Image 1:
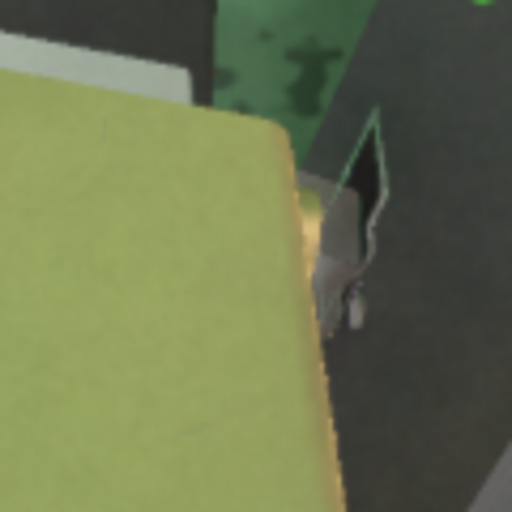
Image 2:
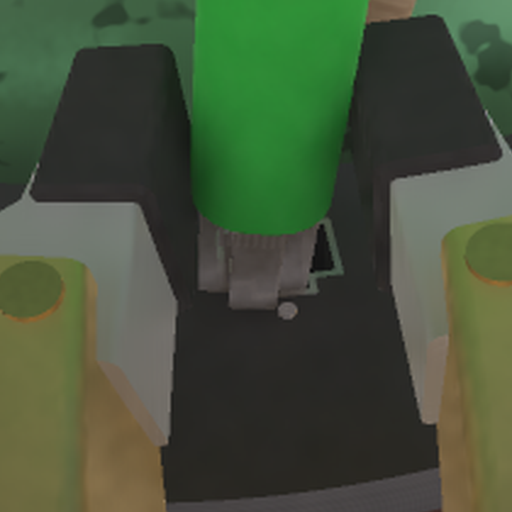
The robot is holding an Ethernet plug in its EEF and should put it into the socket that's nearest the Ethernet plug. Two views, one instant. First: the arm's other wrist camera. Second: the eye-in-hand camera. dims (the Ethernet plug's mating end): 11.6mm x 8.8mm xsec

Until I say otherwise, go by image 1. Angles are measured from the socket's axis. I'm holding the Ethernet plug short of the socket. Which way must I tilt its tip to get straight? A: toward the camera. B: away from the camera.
A
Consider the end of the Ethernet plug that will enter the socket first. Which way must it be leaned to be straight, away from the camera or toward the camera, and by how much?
Toward the camera, 5°
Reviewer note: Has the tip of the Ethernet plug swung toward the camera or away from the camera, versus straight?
The tip has swung 5° away from the camera.
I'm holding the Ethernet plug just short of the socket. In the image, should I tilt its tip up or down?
Up
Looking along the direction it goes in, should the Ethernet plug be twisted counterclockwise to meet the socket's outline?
Yes.
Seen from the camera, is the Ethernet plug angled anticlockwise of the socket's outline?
No
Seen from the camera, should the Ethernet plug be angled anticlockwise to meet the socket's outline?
Yes
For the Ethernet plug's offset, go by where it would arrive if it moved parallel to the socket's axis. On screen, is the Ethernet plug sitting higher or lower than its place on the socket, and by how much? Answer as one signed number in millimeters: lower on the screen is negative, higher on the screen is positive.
-4.6 mm
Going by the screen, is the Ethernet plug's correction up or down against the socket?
The correction is up on the screen.
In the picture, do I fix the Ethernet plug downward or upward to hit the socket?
Fix it upward in the picture.
